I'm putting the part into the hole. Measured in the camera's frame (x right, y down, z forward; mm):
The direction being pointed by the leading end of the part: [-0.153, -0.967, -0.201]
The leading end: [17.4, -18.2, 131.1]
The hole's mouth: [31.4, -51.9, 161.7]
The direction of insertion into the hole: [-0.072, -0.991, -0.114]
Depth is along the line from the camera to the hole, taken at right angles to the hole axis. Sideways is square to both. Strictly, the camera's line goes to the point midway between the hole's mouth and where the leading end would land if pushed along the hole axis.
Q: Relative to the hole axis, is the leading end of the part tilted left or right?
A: Left
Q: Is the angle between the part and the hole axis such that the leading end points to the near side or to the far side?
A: Near side
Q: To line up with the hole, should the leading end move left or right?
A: Right
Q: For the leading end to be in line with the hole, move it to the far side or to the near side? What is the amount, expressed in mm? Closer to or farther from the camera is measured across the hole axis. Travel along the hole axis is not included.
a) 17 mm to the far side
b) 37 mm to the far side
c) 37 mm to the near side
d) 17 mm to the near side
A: b
